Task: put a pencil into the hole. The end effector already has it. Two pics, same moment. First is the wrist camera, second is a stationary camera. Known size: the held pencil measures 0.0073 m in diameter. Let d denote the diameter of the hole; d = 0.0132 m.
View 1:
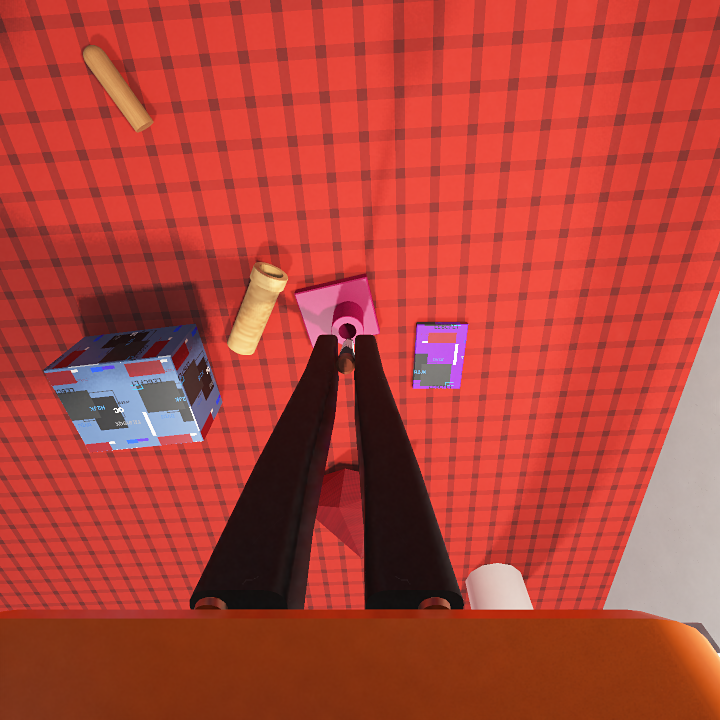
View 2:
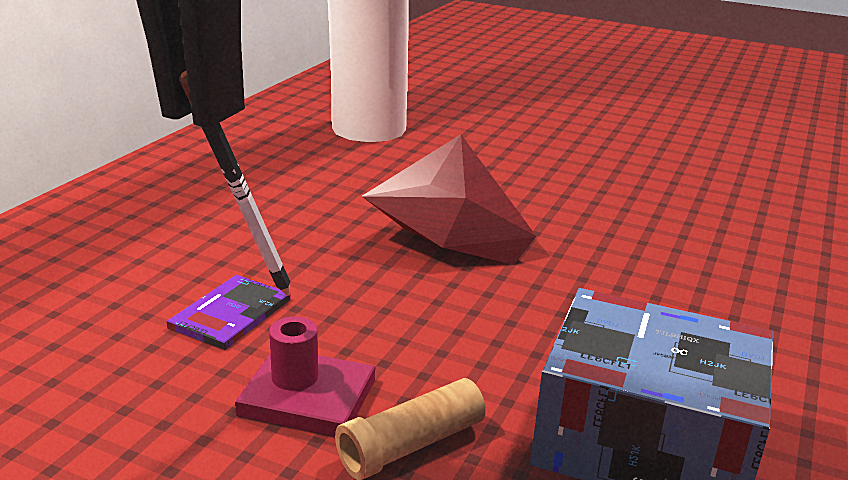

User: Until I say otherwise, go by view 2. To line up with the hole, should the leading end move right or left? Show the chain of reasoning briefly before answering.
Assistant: Leading end at (289, 297), hole at (293, 328)
Gap along the axis ≈ 18.3 mm
Pushed straight in, it lands at (290, 328)
Its miss has a component of 2.9 px left
Scale that way ≈ 2.0 px/mm
Offset = 2.9 / 2.0 = 1.4 mm
So: Right
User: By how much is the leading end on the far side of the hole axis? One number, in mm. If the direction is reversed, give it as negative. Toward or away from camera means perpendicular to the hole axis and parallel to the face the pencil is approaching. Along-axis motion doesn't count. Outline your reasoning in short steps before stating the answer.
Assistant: View 2: leading end at (289, 297), hole at (293, 328)
View 1: leading end at (349, 342), hole at (347, 331)
Let g be the gap along the axis, d the offset away from view 2's camera, and s the offset to the right in view 2
s ≈ -1.4 mm
In view 2 it looks 15.6 mm out along the axis: 0.83 g + 0.55 d = 15.6
In view 1 it looks 1.6 mm across the axis (right is positive): 0.66 d - 0.75 s = 1.6
Solving: g = 18.2 mm, d = 0.8 mm
So: +0.8
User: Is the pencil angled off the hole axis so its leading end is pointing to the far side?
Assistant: Yes
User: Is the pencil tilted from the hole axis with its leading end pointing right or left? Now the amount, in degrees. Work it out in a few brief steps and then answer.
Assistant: Leading end at (289, 297)
50 mm back along its center line: (258, 230)
If it were straight, that would be at (286, 206)
The difference has a component of 27.8 px left
At about 2.2 px/mm, that's 27.8 / 2.2 = 12.6 mm
Its rear end leans asin(12.6 / 50) = 15° that way, so its leading end points right
So: Right, 15°
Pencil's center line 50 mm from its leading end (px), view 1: (348, 347)
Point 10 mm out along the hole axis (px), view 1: (347, 337)
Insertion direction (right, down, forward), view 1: [0.00, -0.49, 0.87]
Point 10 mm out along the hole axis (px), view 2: (292, 312)
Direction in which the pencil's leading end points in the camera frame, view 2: [0.16, 0.66, 0.73]
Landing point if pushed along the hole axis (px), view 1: (349, 331)
